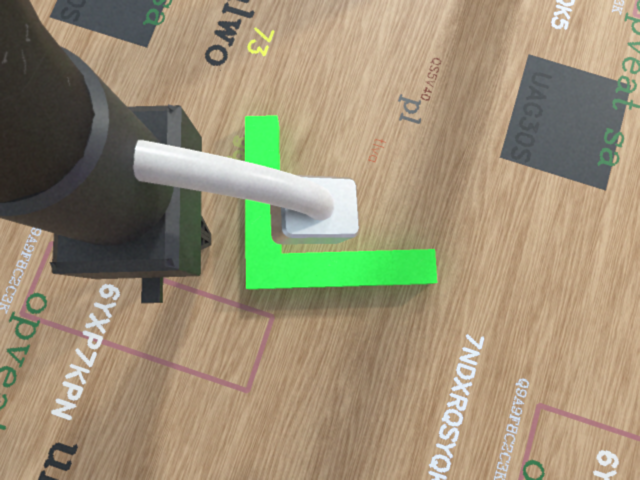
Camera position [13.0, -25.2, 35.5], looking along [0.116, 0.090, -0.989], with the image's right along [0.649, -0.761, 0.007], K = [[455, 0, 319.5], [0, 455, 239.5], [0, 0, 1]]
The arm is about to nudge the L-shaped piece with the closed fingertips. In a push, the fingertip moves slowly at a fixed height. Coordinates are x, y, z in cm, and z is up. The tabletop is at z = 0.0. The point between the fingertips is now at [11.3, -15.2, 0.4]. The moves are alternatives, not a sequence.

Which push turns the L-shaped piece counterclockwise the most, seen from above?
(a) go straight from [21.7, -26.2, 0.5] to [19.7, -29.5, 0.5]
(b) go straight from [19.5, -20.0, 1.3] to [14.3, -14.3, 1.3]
(b)
